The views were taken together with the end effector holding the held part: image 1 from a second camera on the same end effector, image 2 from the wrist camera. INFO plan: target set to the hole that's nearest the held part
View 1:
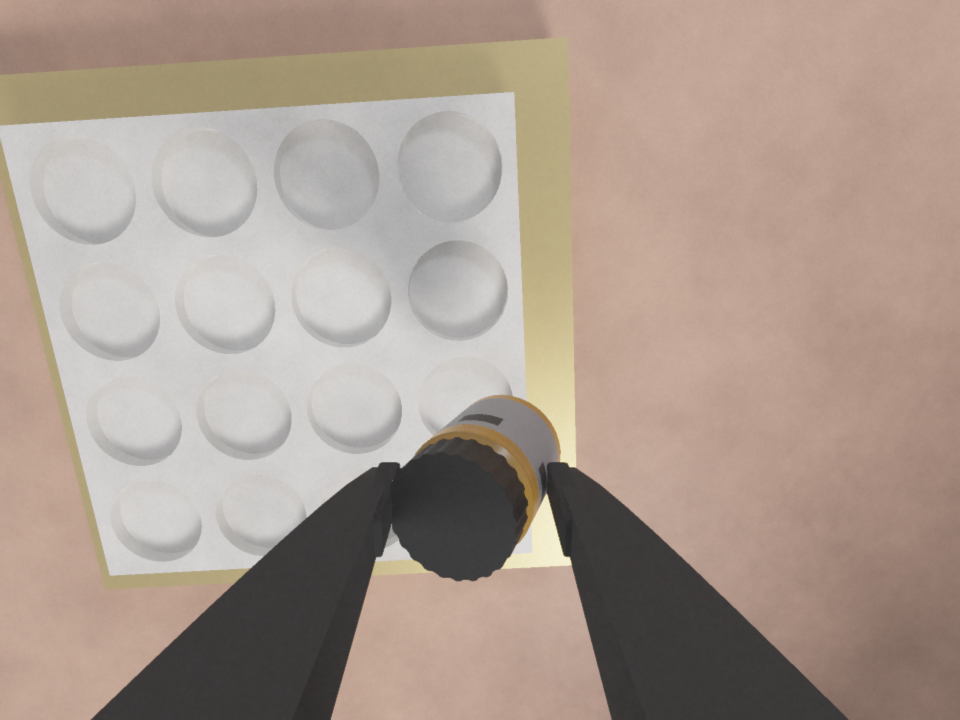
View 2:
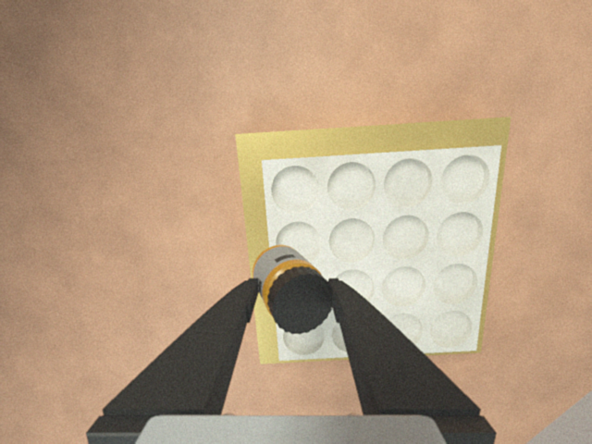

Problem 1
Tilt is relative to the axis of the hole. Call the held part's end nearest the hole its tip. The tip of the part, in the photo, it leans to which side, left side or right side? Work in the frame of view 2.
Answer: left
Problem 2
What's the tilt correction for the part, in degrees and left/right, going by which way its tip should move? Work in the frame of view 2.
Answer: 20° right
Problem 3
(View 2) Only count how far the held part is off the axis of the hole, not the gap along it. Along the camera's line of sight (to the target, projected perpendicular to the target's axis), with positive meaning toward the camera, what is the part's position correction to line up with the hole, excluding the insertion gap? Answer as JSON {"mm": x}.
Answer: {"mm": 4}
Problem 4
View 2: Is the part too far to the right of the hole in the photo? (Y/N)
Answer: N
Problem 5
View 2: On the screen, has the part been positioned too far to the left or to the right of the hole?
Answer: It has been positioned too far to the left.
